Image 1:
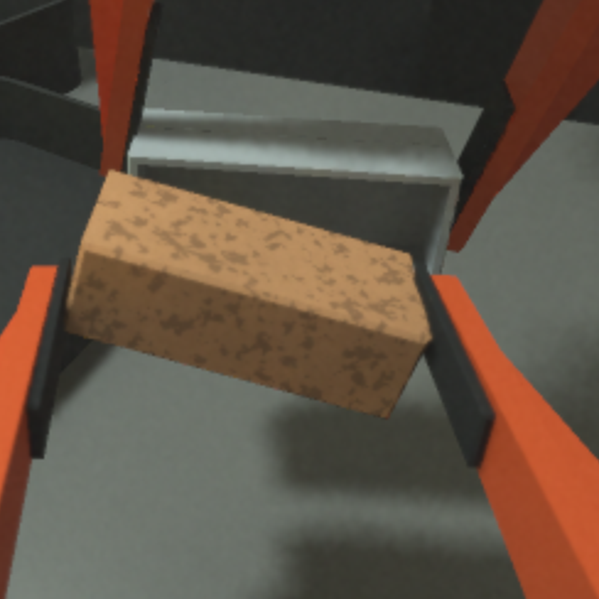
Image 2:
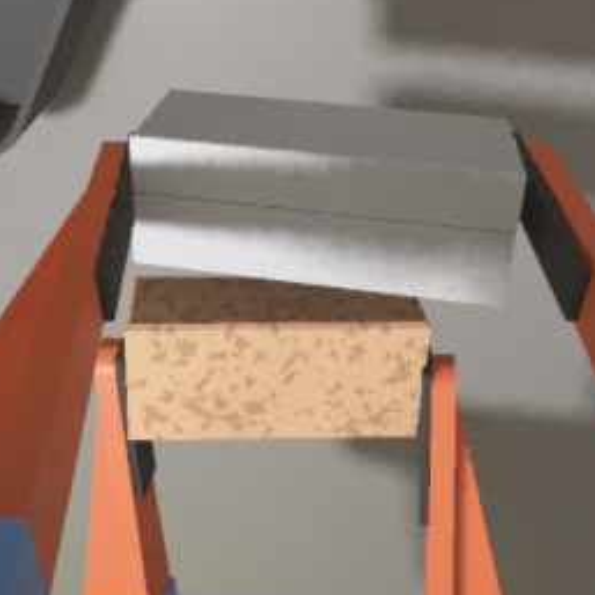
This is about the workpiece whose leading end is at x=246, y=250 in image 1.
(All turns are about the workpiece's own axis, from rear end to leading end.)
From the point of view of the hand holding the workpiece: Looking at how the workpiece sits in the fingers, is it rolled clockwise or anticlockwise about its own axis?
Clockwise
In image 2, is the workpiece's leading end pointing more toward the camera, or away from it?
Toward
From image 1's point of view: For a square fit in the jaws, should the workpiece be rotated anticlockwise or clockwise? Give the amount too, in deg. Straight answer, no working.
13 degrees anticlockwise
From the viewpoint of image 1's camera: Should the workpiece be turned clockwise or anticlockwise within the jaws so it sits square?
Anticlockwise
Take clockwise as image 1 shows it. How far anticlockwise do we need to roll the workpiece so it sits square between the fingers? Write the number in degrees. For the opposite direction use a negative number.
13
